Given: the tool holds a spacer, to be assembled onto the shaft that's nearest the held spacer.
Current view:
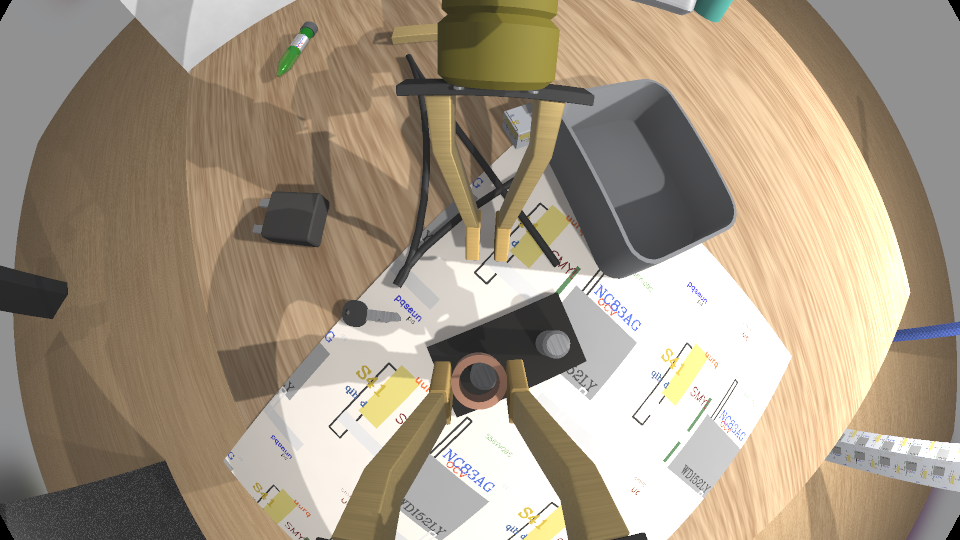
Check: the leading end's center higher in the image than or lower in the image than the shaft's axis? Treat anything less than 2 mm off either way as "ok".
ok
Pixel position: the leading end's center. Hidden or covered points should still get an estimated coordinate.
[478, 377]
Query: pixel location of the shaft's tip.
[484, 376]
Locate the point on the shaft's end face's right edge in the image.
[495, 376]
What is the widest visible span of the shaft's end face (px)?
22 px
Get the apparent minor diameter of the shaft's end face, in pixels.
21 px
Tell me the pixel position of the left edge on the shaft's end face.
[473, 376]
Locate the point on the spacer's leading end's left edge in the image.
[453, 377]
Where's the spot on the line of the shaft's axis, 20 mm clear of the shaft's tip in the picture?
[484, 381]
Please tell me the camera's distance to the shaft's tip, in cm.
19.2 cm
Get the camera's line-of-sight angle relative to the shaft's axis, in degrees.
8°
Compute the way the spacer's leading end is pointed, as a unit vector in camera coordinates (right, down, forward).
[-0.03, 0.18, 0.98]
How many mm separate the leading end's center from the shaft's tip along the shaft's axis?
Unclear from nearly end-on: about 0 to 16 mm. A side view would settle it.
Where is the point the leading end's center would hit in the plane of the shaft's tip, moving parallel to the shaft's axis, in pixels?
[478, 376]
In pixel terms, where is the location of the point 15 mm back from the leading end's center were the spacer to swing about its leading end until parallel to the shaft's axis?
[478, 381]
